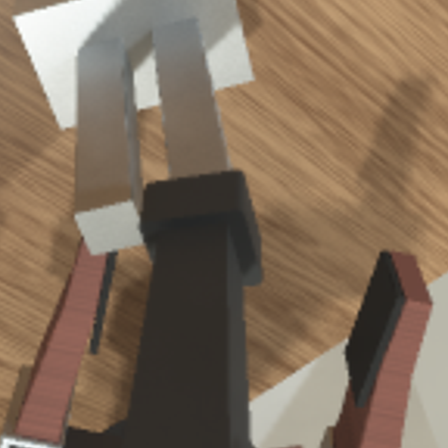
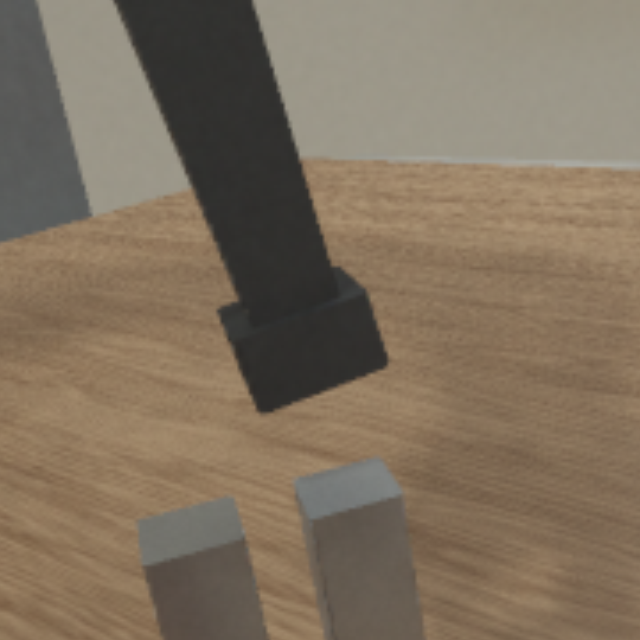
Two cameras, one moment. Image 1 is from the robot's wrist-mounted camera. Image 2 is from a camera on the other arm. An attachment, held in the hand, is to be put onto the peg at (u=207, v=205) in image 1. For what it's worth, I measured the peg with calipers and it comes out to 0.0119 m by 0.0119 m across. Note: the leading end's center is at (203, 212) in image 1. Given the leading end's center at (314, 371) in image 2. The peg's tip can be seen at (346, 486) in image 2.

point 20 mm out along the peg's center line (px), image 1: (221, 284)
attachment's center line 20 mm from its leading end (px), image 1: (199, 301)
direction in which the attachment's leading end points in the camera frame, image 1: [0.11, -0.58, 0.81]
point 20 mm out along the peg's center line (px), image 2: (319, 338)
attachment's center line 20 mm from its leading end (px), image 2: (262, 227)
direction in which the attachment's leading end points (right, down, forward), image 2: [0.25, 0.89, 0.37]
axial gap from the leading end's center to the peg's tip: 12.2 mm
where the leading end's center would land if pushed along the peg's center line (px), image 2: (329, 454)
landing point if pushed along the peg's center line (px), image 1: (196, 167)
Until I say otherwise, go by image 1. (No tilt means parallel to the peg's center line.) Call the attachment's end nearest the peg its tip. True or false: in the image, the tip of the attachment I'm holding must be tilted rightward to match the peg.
False
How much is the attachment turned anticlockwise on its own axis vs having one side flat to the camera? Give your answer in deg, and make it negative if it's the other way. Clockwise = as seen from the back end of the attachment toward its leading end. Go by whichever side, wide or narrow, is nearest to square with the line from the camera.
15
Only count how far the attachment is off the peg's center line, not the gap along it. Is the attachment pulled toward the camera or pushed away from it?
pulled
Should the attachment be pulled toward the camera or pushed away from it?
pushed
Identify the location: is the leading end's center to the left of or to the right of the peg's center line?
left
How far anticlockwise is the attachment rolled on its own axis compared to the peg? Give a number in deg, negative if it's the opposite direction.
0
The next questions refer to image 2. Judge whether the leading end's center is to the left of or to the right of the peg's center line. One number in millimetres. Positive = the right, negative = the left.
-1.4
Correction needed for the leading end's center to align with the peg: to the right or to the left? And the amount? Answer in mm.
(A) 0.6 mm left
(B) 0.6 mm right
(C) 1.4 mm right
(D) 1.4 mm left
C
